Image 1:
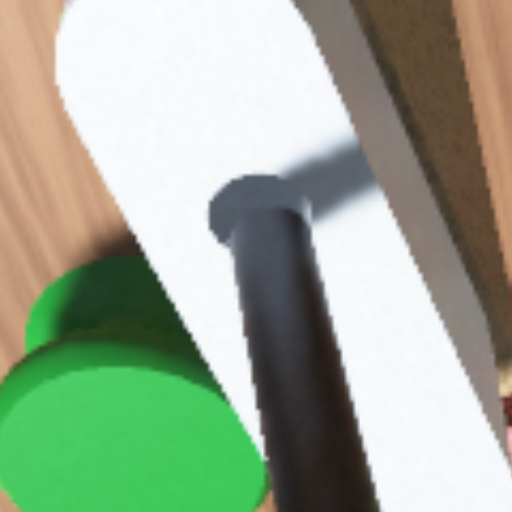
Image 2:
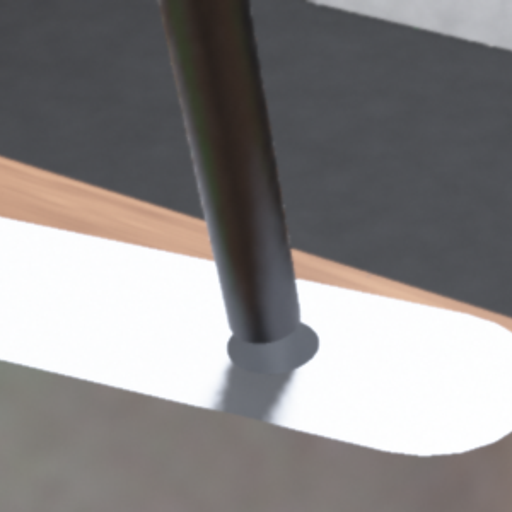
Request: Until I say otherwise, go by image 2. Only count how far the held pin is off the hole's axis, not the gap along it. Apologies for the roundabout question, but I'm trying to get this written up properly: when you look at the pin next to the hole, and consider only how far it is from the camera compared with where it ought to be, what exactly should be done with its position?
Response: Move it farther from the camera
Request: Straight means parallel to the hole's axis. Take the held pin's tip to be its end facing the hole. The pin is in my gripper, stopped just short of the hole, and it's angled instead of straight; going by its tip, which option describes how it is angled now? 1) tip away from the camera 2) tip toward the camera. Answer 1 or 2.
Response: 1
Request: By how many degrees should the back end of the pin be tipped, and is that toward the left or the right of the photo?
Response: 4°, toward the right.
